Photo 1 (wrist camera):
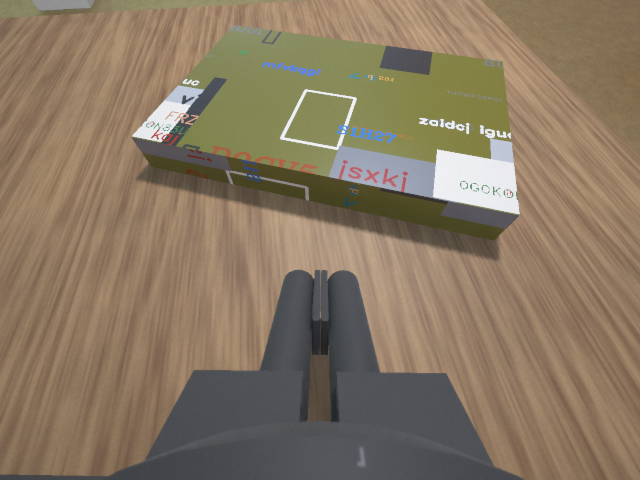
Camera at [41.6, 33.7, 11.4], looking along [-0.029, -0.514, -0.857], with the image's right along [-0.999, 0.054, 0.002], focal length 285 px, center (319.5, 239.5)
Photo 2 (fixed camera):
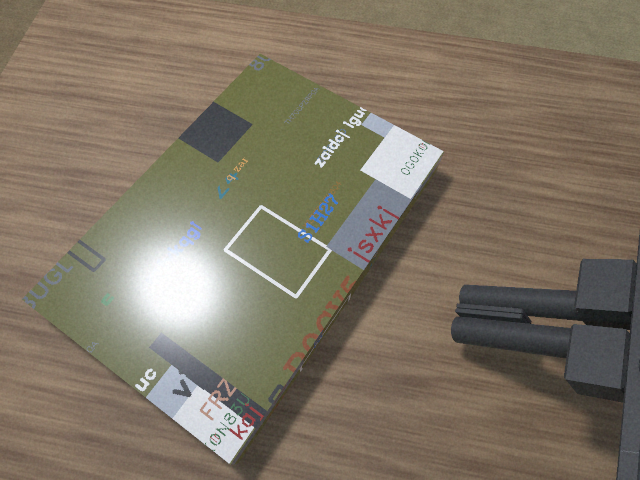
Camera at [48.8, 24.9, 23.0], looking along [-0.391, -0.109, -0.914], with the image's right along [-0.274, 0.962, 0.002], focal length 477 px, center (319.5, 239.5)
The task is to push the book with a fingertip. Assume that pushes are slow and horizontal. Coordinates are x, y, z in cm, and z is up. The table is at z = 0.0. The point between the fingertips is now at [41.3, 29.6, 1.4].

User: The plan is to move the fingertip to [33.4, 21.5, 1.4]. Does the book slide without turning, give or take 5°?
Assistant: No

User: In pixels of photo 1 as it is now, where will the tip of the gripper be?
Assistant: [462, 132]

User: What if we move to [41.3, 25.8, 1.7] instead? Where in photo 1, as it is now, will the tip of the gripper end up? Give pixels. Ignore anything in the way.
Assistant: [315, 200]

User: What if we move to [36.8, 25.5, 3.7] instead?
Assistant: [434, 154]

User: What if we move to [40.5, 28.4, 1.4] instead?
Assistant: [339, 255]

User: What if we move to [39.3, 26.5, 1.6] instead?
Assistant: [364, 211]

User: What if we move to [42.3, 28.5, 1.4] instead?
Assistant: [295, 258]
